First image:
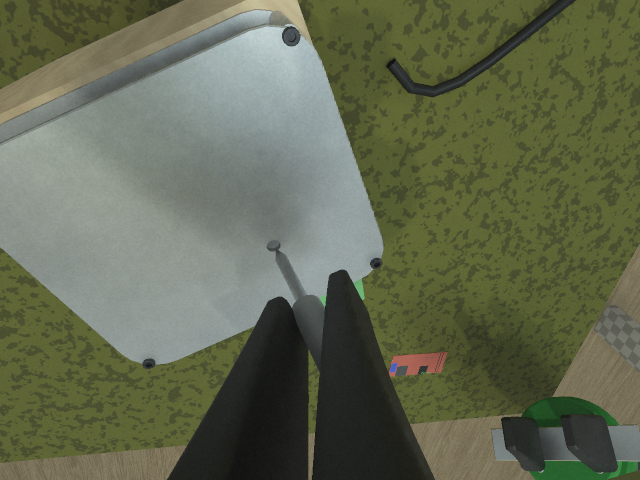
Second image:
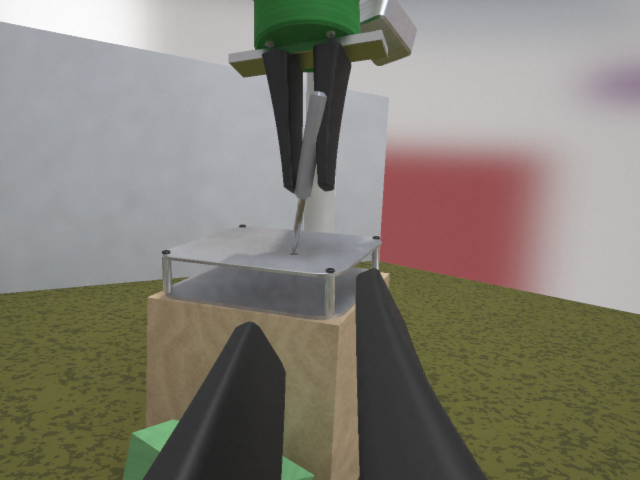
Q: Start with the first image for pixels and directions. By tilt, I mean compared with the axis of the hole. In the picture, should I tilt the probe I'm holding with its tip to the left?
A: No
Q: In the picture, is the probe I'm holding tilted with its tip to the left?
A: Yes
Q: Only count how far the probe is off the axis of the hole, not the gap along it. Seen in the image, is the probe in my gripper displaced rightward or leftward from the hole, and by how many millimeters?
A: Rightward, 0.6 mm
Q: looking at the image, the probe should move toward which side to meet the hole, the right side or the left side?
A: the left side
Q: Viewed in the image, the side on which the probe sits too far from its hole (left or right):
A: Right
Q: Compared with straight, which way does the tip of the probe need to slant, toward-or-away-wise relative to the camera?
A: Toward the camera
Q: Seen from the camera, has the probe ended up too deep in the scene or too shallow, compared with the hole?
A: Too deep
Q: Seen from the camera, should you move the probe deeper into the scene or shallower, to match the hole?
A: Shallower
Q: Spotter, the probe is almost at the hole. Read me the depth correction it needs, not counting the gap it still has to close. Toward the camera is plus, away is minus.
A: +1.9 mm
